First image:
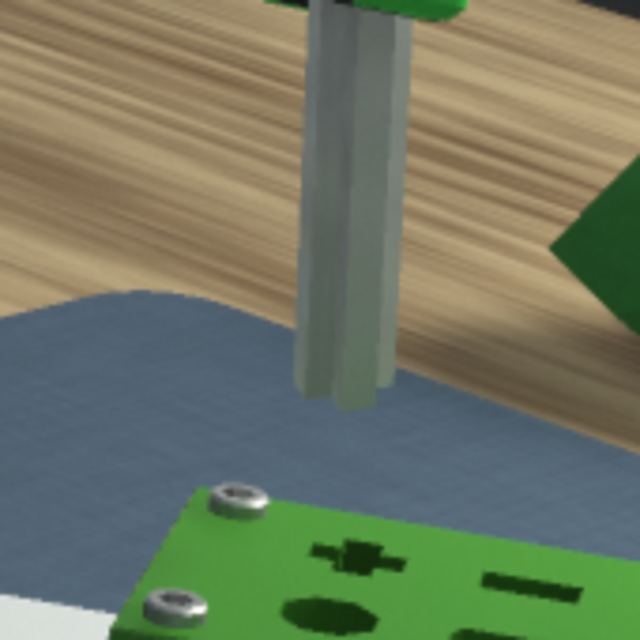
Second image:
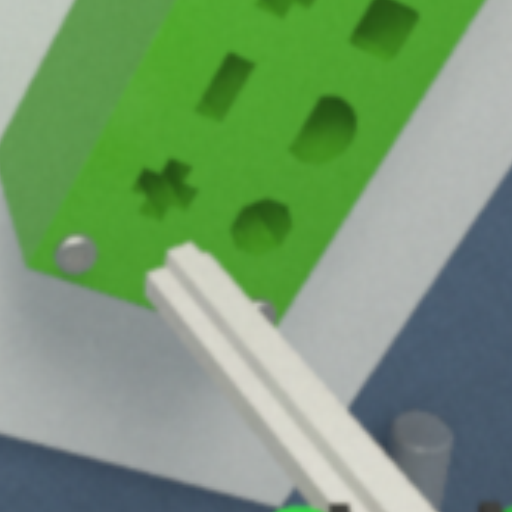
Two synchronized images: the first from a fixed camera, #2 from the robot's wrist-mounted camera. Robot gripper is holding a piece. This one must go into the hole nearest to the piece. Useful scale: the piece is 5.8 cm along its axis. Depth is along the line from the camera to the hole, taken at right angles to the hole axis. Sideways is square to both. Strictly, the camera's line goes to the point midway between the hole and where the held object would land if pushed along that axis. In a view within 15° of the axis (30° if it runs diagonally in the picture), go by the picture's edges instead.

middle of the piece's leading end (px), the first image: (343, 382)
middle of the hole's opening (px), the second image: (165, 189)
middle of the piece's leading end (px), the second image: (176, 273)

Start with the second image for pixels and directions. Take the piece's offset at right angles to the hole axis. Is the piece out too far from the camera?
Yes
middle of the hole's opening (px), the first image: (357, 557)

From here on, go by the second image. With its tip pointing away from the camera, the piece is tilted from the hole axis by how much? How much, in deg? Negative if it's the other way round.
-16

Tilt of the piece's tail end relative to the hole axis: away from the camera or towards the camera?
away
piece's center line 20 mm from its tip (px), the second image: (259, 373)
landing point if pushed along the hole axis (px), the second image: (143, 207)
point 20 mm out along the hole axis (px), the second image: (204, 261)

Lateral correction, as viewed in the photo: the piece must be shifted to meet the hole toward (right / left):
Right

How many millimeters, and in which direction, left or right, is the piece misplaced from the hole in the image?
4.2 mm, left
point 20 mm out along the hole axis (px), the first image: (380, 375)

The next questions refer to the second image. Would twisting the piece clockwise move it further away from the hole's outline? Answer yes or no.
No

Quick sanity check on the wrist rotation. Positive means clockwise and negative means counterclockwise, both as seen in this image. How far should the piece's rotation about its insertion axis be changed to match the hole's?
29°
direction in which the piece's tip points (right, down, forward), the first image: [-0.01, 0.83, 0.56]

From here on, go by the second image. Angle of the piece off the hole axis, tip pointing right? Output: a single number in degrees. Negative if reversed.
-10

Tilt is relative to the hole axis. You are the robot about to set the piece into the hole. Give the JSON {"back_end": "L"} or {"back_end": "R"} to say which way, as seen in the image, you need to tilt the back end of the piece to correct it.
{"back_end": "L"}
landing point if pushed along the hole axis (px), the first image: (323, 546)
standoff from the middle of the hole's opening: 18.1 mm
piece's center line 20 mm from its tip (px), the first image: (350, 223)
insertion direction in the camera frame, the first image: [-0.10, 0.96, 0.27]
